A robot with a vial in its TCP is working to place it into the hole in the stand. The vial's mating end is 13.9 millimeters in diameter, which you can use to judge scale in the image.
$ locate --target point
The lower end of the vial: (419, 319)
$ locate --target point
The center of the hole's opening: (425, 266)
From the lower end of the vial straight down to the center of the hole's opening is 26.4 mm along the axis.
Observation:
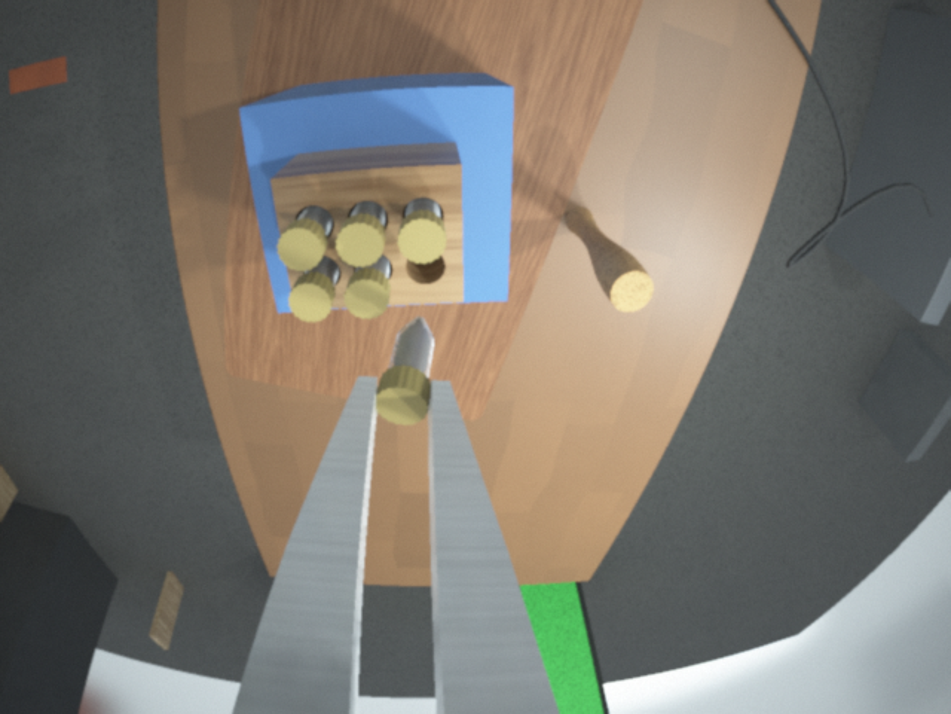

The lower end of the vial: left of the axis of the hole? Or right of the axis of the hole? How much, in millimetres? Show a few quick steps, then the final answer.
Tip at (419, 319), hole at (425, 266)
Gap along the axis ≈ 26.4 mm
Pushed straight in, it lands at (420, 287)
Its miss has a component of 4.6 px left
Scale that way ≈ 2.35 px/mm
Offset = 4.6 / 2.35 = 2.0 mm
So: 2.0 mm left

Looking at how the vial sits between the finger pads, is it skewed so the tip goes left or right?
right

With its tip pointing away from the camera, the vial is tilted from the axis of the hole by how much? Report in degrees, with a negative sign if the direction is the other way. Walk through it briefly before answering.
Tip at (419, 319)
30 mm back along its center line: (408, 372)
If it were straight, that would be at (418, 367)
The difference has a component of 6.1 px away from the camera
At about 2.36 px/mm, that's 6.1 / 2.36 = 2.6 mm
Its rear end leans asin(2.6 / 30) = 5° that way, so its tip points towards the camera
So: -5

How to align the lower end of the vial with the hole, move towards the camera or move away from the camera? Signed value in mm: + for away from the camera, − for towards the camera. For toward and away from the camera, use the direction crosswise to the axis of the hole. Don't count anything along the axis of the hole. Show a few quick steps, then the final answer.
Tip at (419, 319), hole at (425, 266)
Gap along the axis ≈ 26.4 mm
Pushed straight in, it lands at (420, 287)
Its miss has a component of 20.6 px away from the camera
Scale that way ≈ 2.09 px/mm
Offset = 20.6 / 2.09 = 9.9 mm
So: -9.9

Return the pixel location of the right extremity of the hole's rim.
(445, 267)

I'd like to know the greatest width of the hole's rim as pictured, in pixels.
40

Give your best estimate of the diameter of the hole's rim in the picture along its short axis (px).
36

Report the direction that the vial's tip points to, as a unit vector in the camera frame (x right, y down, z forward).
[0.06, -0.65, 0.76]
